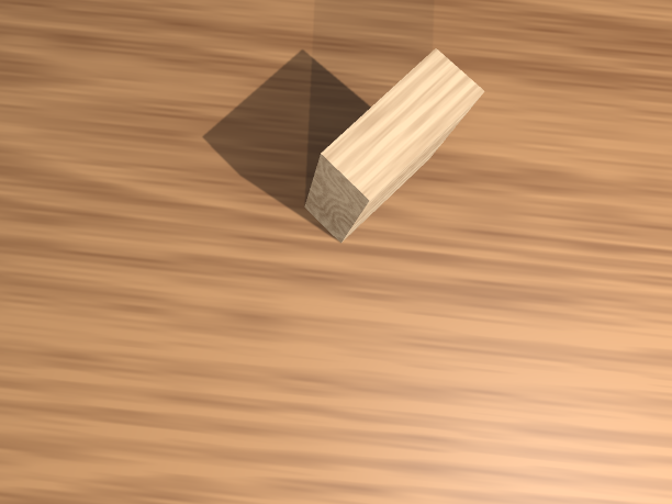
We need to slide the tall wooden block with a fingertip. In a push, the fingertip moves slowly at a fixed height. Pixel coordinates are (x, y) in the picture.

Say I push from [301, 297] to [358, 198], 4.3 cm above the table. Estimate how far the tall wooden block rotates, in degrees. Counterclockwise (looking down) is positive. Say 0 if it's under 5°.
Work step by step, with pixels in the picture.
In the picture, it goes mostly up.
The center of mass is at [383, 156]. Projected to the push's height, it's at [390, 143].
The push's line passes through the center of mass.
Pushing up, through the center of mass, slides it with almost no turn.
Answer: 0
